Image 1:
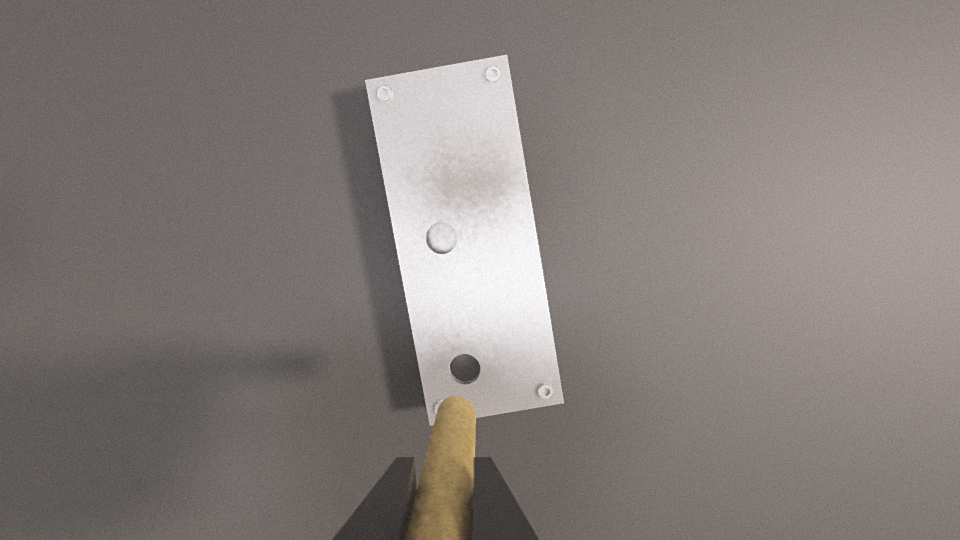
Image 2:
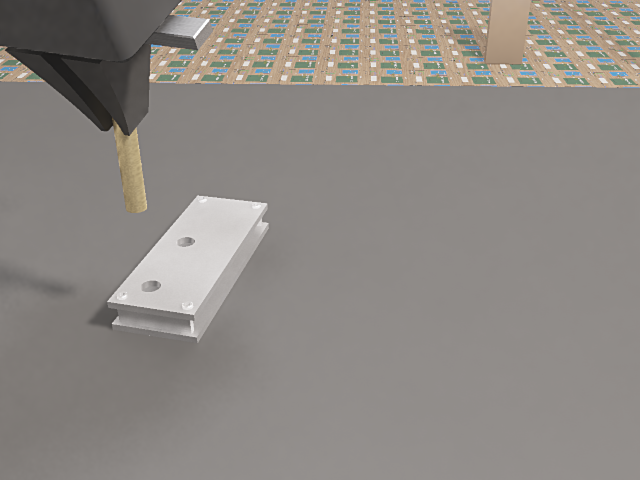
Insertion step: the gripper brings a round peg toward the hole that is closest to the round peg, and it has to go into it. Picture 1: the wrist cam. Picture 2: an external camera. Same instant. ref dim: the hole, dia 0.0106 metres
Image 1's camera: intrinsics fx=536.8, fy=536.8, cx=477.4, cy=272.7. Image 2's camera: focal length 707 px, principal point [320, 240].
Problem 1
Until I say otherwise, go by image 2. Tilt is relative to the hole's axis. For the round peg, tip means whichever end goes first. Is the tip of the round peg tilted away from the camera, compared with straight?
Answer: No
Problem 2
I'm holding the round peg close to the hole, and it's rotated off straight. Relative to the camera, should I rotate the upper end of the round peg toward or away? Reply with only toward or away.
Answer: toward
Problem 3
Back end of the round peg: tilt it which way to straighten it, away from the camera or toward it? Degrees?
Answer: Toward the camera, 2°
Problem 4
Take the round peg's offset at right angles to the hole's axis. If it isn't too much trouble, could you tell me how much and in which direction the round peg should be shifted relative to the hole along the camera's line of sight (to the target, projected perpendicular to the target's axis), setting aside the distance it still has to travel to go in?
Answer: 1.1 mm toward the camera
